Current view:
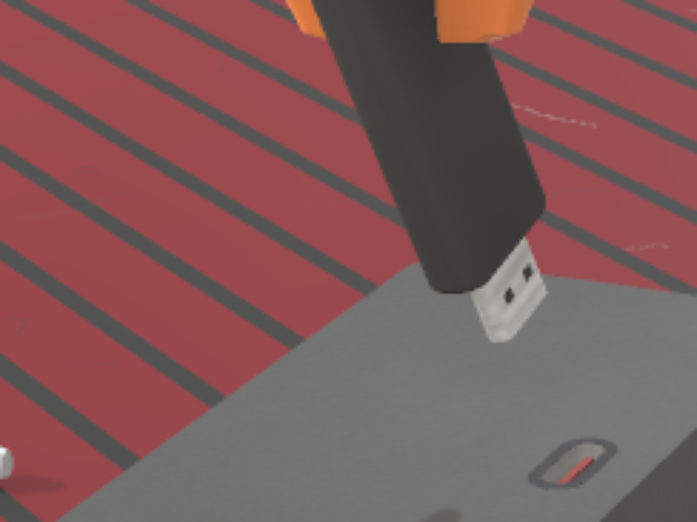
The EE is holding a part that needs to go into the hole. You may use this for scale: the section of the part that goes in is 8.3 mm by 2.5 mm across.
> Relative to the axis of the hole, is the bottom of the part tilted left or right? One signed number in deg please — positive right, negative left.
16
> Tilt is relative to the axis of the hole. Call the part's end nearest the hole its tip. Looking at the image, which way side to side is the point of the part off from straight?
Right
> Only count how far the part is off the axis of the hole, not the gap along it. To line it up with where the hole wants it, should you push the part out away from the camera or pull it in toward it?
Pull in
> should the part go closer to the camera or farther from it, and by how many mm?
closer to the camera, 2.2 mm
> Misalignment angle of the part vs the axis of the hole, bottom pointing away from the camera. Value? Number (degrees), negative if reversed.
7
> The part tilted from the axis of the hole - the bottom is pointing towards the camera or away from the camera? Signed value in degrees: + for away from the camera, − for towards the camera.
7
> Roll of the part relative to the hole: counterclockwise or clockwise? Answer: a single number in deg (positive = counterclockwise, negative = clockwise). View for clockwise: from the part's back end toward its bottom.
-3
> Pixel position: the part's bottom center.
(519, 317)
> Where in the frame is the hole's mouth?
(573, 463)
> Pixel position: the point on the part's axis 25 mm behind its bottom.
(415, 57)
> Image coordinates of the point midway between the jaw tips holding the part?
(411, 41)
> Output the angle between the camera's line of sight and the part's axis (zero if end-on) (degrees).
63 degrees
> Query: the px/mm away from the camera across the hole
4.7
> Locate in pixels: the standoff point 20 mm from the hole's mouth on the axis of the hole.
(562, 244)
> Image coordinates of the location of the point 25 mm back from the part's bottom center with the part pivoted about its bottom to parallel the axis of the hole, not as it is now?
(501, 29)
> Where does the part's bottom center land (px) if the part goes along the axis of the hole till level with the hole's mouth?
(527, 455)
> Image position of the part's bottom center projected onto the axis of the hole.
(566, 325)
